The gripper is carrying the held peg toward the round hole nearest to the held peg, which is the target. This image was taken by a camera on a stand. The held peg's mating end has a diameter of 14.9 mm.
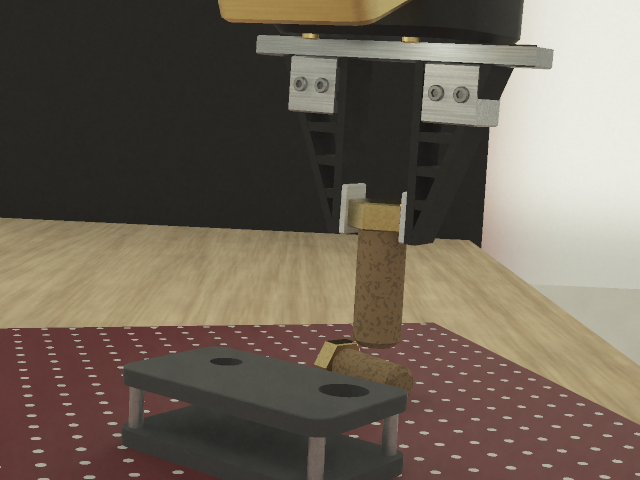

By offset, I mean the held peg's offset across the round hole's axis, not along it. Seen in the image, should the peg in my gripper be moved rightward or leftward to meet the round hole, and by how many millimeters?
Leftward, 9.3 mm
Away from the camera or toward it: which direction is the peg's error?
Toward the camera.
